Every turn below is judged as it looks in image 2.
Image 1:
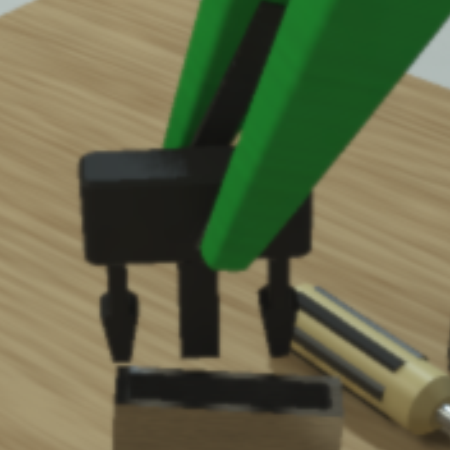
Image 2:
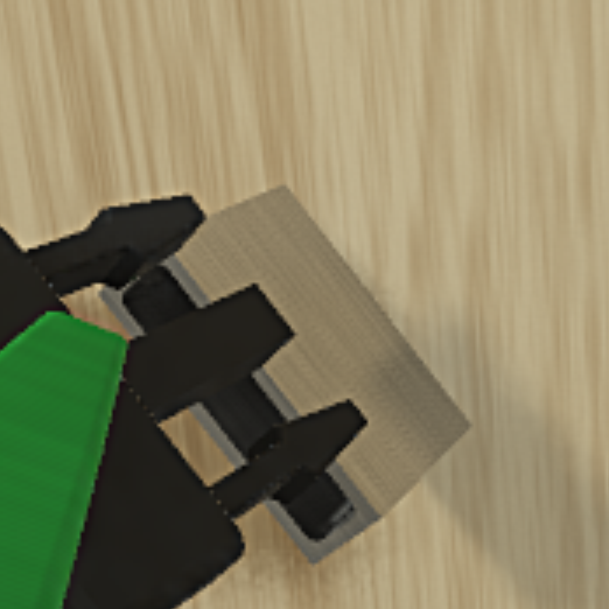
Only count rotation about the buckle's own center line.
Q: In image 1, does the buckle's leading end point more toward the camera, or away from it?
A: away

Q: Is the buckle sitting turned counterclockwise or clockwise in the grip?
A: clockwise
